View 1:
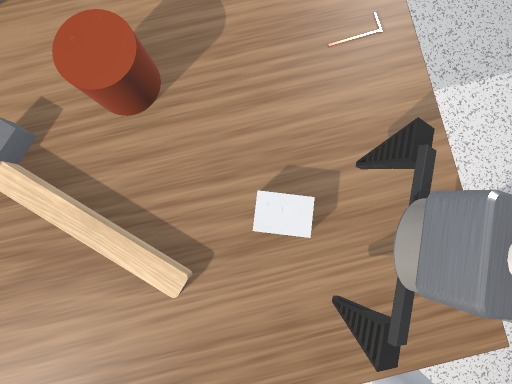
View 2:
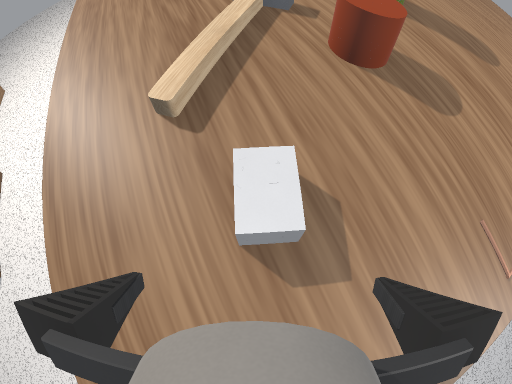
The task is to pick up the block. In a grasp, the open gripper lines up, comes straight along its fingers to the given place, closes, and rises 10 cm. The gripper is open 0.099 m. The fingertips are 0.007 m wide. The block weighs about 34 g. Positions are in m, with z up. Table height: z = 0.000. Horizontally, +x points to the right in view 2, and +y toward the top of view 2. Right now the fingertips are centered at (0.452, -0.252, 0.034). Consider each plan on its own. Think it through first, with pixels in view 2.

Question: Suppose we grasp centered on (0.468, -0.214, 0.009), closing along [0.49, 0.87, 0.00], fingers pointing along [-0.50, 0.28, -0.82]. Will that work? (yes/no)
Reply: Open fingertips: (240, 300) and (322, 149)
Their height above the table: 0.009 m
Way in: clear.
The fingers overlap it by 0.019 m from their tips.
They meet a corner or a slope.
That's too steep for friction to hold.
Answer: no

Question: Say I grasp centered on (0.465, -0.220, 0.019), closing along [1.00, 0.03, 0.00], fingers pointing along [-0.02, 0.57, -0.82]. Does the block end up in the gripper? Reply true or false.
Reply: Open fingertips: (184, 227) and (377, 219)
Their height above the table: 0.019 m
Way in: clear.
The fingers overlap it by 0.008 m from their tips.
Width at the pads: 0.033 m
Once gripped, the pads press on it head-on.
Weight: about 34 g
Center of mass: (266, 196)
The pads can hold that.
Answer: true

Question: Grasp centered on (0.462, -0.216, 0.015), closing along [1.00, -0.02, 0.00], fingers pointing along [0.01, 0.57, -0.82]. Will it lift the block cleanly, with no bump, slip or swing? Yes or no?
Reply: Open fingertips: (182, 217) and (369, 219)
Their height above the table: 0.015 m
Way in: clear.
The fingers overlap it by 0.014 m from their tips.
Width at the pads: 0.033 m
Once gripped, the pads press on it head-on.
Weight: about 34 g
Center of mass: (266, 196)
The pads can hold that.
Answer: Yes

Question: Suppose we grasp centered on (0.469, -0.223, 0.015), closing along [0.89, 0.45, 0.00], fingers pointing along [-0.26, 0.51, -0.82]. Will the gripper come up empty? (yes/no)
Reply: Open fingertips: (201, 275) and (367, 191)
Their height above the table: 0.015 m
Way in: clear.
The fingers overlap it by 0.010 m from their tips.
They only catch its edge, so the first finger pushes it aside.
Answer: yes

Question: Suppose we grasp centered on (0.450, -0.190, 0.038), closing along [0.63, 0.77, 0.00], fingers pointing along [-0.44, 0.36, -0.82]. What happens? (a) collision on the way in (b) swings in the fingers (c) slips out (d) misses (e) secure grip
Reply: Open fingertips: (177, 230) and (309, 94)
Their height above the table: 0.038 m
Way in: clear.
Between the pads: nothing. They close 0.014 m short of it.
Answer: d

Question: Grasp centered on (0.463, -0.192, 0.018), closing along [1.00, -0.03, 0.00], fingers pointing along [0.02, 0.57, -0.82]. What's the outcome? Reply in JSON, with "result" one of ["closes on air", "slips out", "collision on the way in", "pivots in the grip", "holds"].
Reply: Open fingertips: (186, 172) and (365, 177)
Their height above the table: 0.018 m
Way in: clear.
The fingers overlap it by 0.011 m from their tips.
Width at the pads: 0.032 m
Once gripped, the pads press on it head-on.
Weight: about 34 g
Center of mass: (266, 196)
The pads can hold that.
Answer: {"result": "holds"}
